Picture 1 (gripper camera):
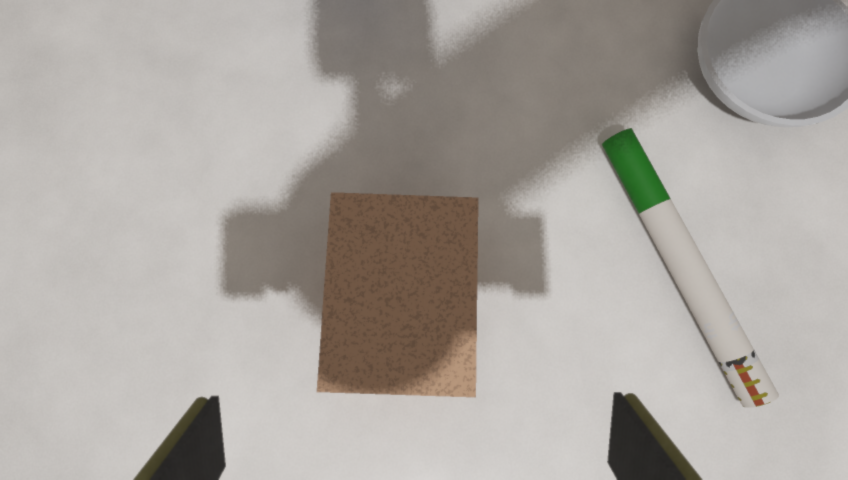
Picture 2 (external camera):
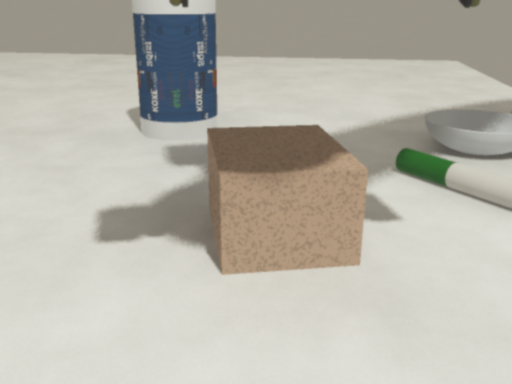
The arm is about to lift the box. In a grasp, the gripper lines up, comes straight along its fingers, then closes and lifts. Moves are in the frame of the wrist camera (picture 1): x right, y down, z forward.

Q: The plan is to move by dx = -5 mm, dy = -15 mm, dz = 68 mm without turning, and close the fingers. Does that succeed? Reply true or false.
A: false

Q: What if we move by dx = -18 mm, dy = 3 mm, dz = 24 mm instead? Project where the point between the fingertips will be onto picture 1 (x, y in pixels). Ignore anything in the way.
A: (358, 410)

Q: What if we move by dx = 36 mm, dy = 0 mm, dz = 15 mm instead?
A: (541, 409)
